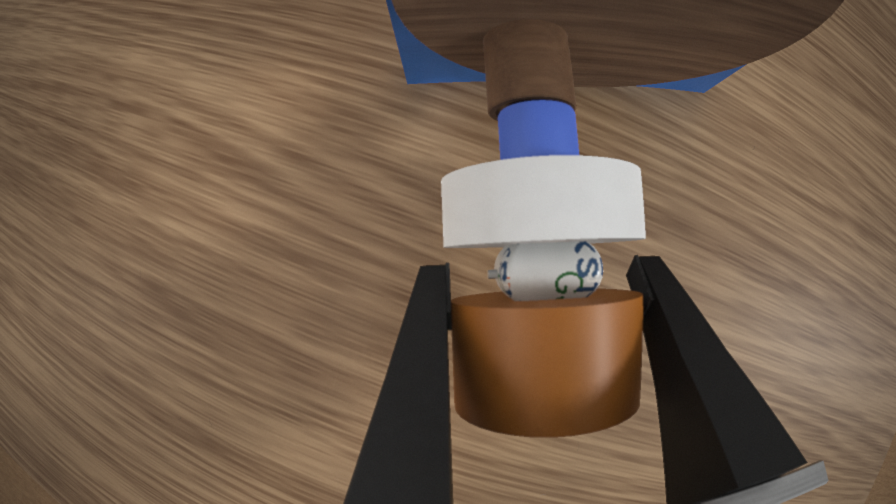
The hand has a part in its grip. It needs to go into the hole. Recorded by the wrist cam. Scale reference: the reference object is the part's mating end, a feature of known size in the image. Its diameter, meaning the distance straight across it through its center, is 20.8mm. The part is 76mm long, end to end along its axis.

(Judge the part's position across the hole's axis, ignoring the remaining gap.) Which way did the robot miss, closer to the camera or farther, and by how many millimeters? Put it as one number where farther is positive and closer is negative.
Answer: -7 mm
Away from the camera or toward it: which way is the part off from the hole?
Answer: toward
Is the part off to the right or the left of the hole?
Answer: It's off to the right.
